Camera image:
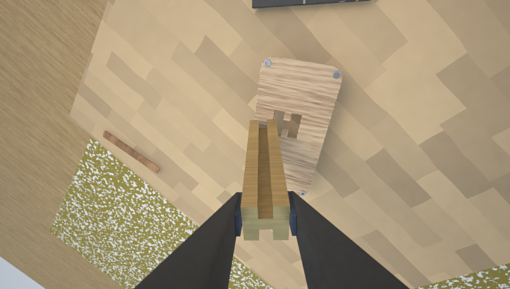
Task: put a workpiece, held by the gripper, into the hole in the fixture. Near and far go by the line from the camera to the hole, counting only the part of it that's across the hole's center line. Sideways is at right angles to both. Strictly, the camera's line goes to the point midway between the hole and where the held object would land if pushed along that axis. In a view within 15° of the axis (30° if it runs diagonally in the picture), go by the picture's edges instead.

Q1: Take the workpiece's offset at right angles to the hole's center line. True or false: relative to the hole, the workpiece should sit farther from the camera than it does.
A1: False

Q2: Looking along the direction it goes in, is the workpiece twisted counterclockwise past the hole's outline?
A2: Yes.

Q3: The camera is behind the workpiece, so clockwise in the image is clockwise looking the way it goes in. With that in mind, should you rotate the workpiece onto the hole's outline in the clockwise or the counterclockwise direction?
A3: Rotate it in the clockwise direction.

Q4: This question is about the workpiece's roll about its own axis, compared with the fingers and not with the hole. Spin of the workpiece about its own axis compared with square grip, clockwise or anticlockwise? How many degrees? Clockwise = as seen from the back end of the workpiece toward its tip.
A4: 0.0 degrees

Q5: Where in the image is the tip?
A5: [263, 131]

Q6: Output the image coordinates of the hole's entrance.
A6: [285, 125]

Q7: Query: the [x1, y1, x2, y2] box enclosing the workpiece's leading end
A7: [250, 119, 275, 142]

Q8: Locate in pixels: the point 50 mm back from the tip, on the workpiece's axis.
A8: [263, 158]

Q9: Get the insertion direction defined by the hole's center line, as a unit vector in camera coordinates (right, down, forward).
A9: [0.27, -0.44, 0.86]

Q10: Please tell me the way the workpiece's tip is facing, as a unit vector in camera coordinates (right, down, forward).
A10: [0.02, -0.47, 0.88]

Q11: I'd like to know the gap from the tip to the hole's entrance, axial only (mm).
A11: 3 mm

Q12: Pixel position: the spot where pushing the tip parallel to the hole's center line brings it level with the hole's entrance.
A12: [263, 129]

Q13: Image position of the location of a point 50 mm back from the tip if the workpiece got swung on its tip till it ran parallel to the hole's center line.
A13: [247, 157]

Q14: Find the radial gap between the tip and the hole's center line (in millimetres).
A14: 22 mm
